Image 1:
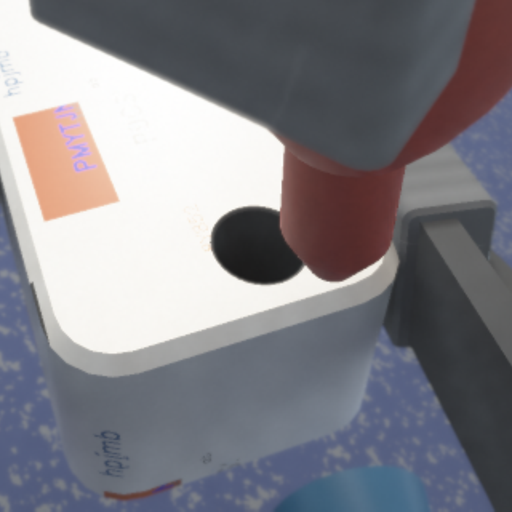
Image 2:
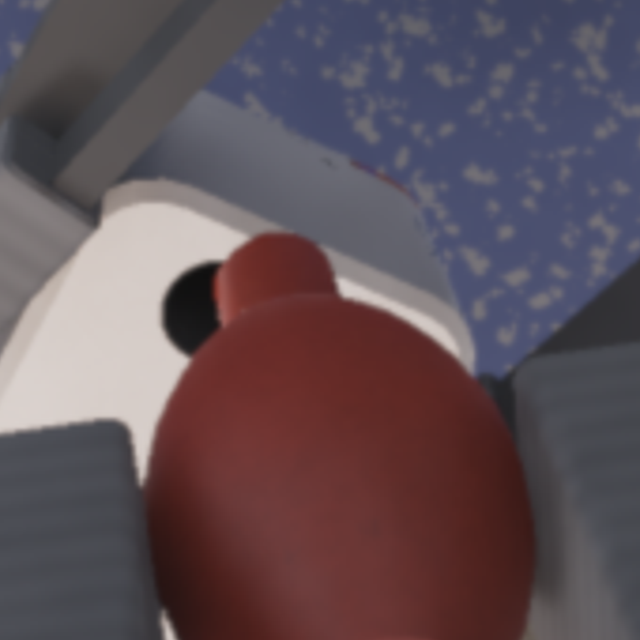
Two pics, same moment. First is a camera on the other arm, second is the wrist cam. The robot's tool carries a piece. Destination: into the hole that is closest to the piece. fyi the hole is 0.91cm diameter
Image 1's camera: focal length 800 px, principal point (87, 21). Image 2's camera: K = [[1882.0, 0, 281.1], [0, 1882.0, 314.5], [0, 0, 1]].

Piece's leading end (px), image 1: (330, 262)
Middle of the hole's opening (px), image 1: (259, 243)
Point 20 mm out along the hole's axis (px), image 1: (273, 95)
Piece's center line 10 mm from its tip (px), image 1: (340, 182)
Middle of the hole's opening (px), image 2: (219, 312)
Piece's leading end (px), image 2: (268, 255)
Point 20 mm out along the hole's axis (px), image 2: (239, 440)
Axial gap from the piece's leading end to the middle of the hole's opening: 8.4 mm
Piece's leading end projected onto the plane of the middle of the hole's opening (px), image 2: (257, 209)
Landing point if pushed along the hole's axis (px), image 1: (320, 319)
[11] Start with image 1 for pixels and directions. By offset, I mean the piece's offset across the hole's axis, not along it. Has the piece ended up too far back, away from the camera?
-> No
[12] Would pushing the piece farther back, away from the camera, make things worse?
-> No
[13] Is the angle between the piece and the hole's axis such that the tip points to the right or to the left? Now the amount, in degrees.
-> Right, 2°
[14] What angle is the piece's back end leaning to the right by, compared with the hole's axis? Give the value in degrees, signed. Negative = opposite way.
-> -2
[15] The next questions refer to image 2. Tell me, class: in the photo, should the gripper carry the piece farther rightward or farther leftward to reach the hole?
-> It should carry it farther leftward.
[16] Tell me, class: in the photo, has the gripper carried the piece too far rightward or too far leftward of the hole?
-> It has carried it too far rightward.
